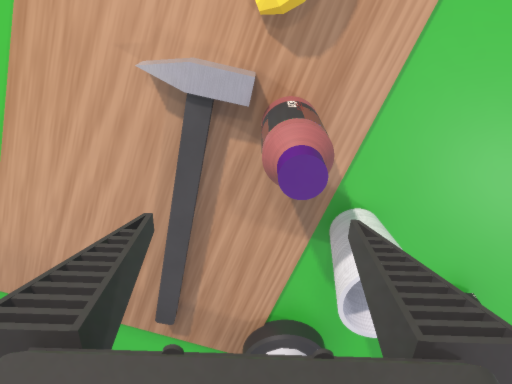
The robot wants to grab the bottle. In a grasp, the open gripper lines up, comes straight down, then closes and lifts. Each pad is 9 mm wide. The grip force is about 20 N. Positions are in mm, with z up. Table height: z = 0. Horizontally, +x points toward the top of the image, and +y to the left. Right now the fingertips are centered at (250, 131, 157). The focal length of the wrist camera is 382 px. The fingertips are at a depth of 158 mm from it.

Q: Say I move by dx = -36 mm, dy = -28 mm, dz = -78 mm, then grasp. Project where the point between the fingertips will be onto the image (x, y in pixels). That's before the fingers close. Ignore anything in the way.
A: (297, 208)

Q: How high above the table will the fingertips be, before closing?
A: 79 mm

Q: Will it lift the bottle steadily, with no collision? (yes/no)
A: no

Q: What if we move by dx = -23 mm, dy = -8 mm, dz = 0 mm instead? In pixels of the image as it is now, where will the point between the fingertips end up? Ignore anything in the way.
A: (269, 270)

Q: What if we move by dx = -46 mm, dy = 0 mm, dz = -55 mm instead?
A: (253, 242)

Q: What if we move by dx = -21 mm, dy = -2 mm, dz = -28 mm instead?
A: (257, 231)

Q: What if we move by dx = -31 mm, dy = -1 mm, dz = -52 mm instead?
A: (254, 222)
